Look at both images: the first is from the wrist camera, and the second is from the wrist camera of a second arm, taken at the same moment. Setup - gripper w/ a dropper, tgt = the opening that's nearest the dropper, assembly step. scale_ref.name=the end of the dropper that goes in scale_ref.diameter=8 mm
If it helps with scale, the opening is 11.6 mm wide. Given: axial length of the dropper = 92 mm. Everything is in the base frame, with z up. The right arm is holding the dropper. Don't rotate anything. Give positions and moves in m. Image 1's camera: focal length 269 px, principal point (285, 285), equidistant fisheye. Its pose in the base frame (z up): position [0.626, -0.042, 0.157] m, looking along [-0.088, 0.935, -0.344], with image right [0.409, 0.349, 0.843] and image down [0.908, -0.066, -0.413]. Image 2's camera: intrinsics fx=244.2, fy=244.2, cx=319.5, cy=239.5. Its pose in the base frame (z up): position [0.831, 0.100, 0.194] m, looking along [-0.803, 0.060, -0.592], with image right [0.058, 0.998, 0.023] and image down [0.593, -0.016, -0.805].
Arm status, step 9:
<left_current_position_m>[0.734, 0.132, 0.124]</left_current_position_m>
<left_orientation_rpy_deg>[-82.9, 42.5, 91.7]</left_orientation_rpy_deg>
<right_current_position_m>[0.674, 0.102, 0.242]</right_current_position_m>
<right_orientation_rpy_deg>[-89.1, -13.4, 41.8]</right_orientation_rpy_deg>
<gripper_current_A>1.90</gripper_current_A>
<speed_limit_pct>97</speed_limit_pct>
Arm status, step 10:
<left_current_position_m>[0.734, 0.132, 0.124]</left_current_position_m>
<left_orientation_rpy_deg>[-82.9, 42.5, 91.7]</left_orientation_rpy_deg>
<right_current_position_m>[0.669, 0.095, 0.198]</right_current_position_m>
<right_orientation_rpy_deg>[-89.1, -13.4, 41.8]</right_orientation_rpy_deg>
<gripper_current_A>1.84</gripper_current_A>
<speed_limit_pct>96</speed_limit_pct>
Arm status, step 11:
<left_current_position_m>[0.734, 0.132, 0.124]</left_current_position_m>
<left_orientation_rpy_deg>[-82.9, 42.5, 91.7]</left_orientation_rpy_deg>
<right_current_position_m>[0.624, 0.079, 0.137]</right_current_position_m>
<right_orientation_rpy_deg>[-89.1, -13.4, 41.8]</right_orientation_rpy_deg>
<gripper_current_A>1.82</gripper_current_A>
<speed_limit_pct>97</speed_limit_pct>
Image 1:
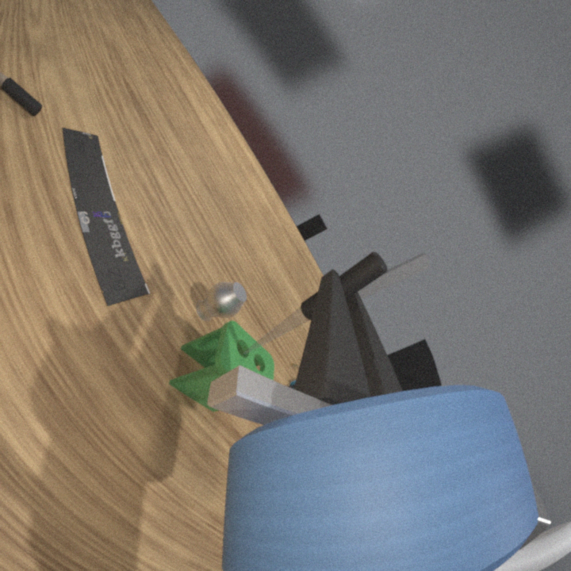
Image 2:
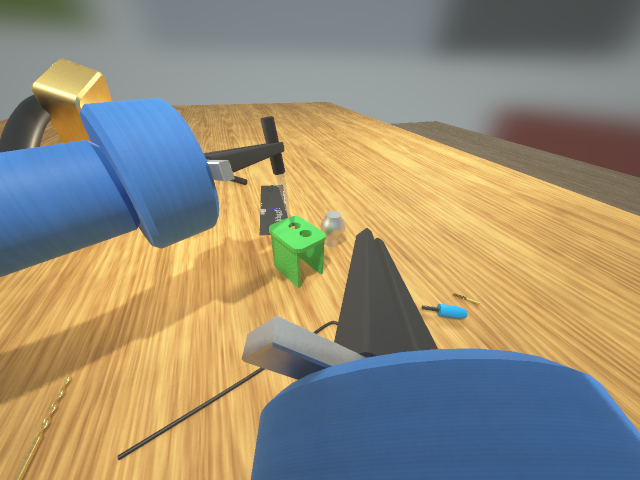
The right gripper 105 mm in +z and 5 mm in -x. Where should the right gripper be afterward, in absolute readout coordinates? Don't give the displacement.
[0.619, 0.079, 0.242]

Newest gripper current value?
1.82 A

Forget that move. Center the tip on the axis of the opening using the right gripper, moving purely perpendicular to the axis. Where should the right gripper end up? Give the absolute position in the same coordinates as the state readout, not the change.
[0.622, 0.082, 0.137]
